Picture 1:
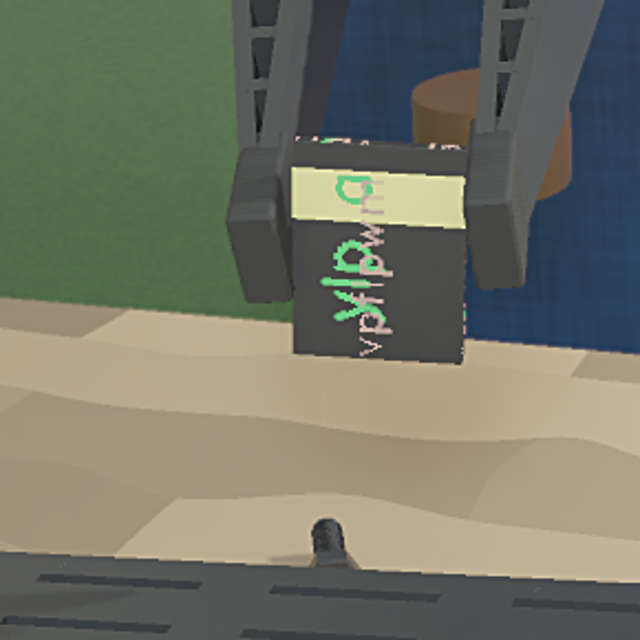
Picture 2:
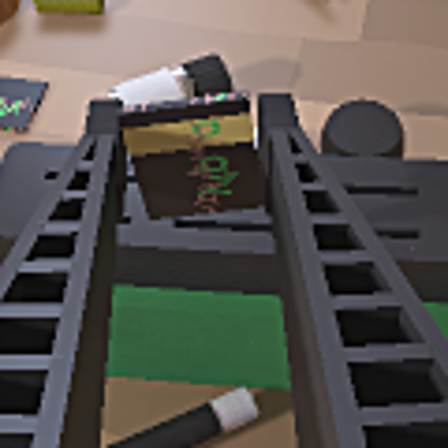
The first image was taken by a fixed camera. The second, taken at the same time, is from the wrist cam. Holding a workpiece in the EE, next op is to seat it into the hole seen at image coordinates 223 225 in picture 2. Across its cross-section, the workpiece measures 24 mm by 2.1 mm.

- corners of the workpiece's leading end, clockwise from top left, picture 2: (149, 213), (264, 199), (265, 207), (149, 221)

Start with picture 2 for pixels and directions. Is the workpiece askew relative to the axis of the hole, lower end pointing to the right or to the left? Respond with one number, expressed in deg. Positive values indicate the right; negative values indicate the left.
5
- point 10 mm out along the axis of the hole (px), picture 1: (348, 529)
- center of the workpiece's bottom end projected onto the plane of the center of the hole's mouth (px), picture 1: (394, 538)
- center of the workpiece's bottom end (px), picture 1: (378, 357)

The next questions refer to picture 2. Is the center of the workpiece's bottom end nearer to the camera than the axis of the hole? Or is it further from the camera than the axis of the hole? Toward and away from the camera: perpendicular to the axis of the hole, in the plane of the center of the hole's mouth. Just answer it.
nearer

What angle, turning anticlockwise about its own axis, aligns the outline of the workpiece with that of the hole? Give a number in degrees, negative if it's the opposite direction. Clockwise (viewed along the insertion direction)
-8
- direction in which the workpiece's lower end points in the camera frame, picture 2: [0.24, 0.69, 0.68]

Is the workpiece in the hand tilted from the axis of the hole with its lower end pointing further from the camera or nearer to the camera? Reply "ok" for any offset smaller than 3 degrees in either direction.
ok

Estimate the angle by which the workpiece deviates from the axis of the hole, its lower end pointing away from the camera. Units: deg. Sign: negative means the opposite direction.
0
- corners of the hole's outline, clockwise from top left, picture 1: (273, 585), (441, 594), (436, 602), (267, 593)
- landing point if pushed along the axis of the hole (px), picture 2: (212, 286)
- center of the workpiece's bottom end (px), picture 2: (206, 210)
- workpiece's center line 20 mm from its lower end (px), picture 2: (192, 146)
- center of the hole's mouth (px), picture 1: (354, 593)
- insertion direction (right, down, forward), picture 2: [0.15, 0.70, 0.70]

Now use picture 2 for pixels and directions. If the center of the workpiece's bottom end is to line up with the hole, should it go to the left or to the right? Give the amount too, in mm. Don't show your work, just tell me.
3.5 mm right

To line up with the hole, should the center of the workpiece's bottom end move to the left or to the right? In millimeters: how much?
3.5 mm right
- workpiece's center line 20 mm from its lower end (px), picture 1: (379, 224)
